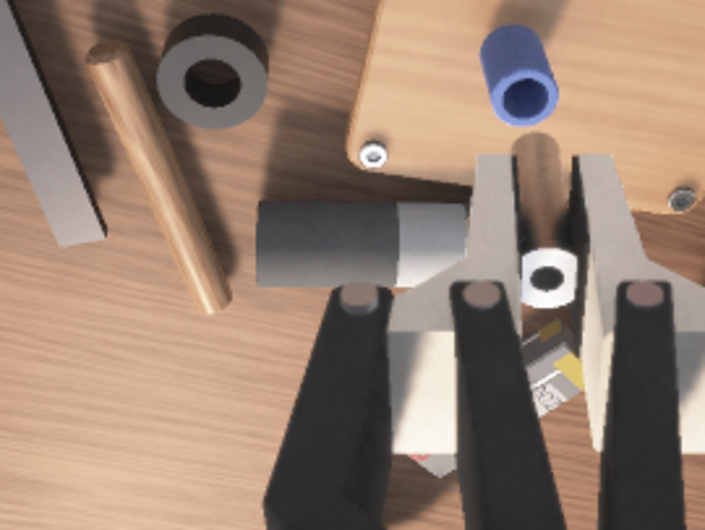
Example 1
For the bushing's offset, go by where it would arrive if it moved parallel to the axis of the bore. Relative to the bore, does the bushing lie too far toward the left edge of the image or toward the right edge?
It lies too far toward the left edge.
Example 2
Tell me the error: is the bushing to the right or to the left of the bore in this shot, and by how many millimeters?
To the left, 1 millimeter
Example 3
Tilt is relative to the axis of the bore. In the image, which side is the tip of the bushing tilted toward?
Right
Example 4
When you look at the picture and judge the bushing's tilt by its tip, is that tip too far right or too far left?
The tip is too far right.
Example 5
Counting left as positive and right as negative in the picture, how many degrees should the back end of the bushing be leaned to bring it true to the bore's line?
-6°
